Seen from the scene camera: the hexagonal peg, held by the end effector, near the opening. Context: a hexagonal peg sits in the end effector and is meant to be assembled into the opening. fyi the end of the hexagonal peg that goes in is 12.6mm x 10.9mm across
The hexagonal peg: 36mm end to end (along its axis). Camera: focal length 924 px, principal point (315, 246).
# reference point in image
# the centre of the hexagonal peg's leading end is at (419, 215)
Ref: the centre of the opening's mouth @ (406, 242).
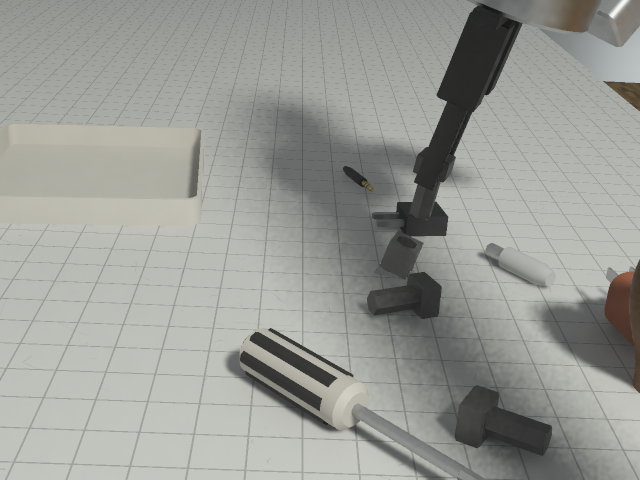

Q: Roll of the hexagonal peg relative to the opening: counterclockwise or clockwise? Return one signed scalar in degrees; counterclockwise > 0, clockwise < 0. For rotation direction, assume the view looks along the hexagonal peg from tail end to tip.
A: 0
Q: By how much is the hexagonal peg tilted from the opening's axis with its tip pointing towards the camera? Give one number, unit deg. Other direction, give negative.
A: 4
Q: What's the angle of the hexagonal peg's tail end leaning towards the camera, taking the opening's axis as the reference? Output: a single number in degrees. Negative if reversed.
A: -4
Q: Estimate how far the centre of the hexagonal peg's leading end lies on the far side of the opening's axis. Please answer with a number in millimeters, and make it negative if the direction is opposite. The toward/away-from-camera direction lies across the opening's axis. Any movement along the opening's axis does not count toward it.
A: -2
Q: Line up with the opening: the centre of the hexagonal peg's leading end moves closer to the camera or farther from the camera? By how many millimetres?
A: Farther, 2 mm
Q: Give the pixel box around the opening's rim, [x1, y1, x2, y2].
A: [396, 236, 416, 248]
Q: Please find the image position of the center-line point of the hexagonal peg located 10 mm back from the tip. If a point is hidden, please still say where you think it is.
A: (424, 198)
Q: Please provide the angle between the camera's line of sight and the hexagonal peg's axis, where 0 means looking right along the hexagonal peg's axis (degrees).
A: 70 degrees
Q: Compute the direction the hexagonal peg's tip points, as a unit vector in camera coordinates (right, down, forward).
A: [-0.22, 0.89, 0.40]
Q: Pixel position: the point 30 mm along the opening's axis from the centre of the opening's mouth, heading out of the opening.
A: (426, 196)
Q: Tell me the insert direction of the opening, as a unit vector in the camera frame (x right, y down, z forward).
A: [-0.31, 0.83, 0.47]
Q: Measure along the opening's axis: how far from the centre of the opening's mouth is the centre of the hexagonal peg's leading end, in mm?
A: 19 mm
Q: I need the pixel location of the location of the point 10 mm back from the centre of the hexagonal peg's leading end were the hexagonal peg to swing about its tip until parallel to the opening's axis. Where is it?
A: (426, 199)
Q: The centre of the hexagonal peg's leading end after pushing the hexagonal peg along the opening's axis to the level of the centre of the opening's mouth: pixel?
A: (407, 244)
